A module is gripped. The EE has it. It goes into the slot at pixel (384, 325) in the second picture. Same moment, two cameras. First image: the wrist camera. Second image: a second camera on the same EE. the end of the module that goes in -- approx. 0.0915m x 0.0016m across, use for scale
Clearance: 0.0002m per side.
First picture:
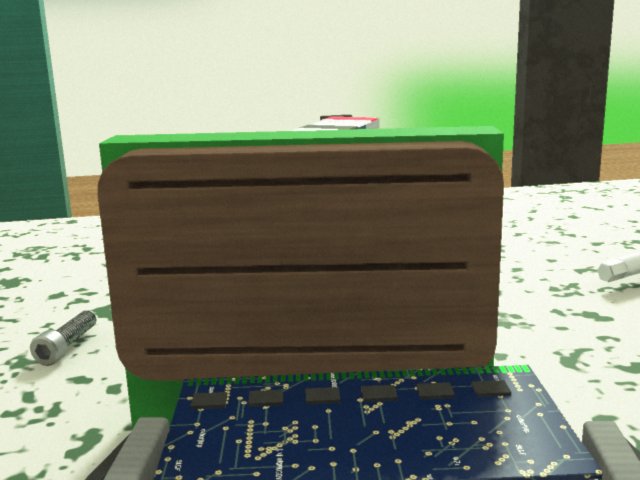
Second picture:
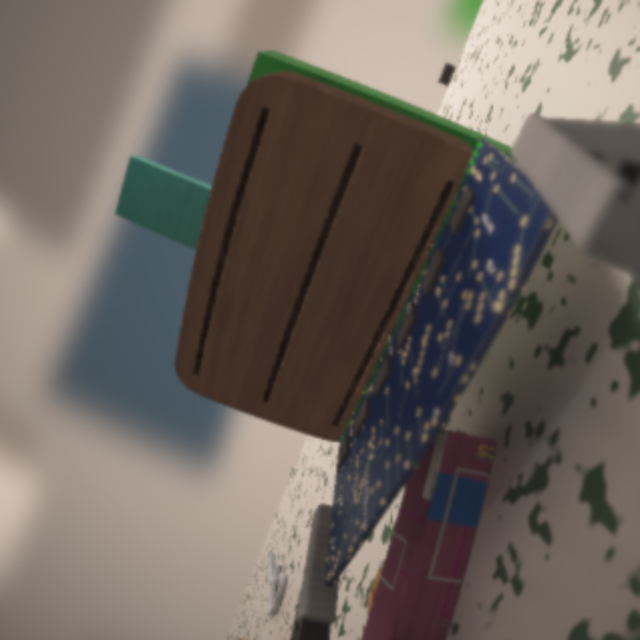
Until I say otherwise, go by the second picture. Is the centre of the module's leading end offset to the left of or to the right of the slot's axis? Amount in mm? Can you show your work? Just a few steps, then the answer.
Leading end at (402, 314), slot at (384, 325)
Gap along the axis ≈ 16.1 mm
Pushed straight in, it lands at (402, 282)
Its miss has a component of 17.5 px to the right
Scale that way ≈ 3.6 px/mm
Offset = 17.5 / 3.6 = 4.9 mm
Answer: Right, 4.9 mm
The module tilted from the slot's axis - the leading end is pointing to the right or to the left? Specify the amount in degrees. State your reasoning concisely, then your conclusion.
Leading end at (402, 314)
30 mm back along its center line: (408, 392)
If it were straight, that would be at (403, 399)
The difference has a component of 3.9 px to the right
At about 5.34 px/mm, that's 3.9 / 5.34 = 0.7 mm
Its back end leans asin(0.7 / 30) = 1° that way, so its leading end points to the left
Answer: Left, 1°
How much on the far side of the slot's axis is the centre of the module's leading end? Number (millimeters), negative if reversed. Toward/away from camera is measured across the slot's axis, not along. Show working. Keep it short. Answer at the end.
The second picture: leading end at (402, 314), slot at (384, 325)
The first picture: leading end at (357, 374), slot at (303, 350)
Let g be the gap along the axis, d the offset away from the second picture's camera, and s the offset to the right in the second picture
s ≈ 4.9 mm
In the second picture it looks -2.9 mm out along the axis: 0.56 g + 0.83 d - 0.03 s = -2.9
In the first picture it looks 14.9 mm across the axis (right is positive): -0.88 d + 0.48 s = 14.9
Solving: g = 16.2 mm, d = -14.3 mm
Answer: -14.3
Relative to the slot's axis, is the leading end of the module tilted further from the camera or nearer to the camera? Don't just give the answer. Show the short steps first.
Leading end at (402, 314)
30 mm back along its center line: (408, 392)
If it were straight, that would be at (403, 399)
The difference has a component of 6.7 px nearer to the camera
At about 3.83 px/mm, that's 6.7 / 3.83 = 1.7 mm
Its back end leans asin(1.7 / 30) = 3° that way, so its leading end points further from the camera
Answer: Further
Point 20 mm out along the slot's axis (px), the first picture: (300, 383)
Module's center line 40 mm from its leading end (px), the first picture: (373, 461)
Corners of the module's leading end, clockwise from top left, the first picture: (193, 378), (520, 364), (519, 370), (193, 383)
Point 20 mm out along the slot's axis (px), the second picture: (381, 369)
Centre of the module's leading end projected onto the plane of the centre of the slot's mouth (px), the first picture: (356, 348)
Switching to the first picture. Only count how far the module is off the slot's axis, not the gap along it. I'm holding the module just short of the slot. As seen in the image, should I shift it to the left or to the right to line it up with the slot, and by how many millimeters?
To the left, 15.1 mm
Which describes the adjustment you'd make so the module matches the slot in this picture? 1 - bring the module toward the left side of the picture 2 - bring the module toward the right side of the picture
1
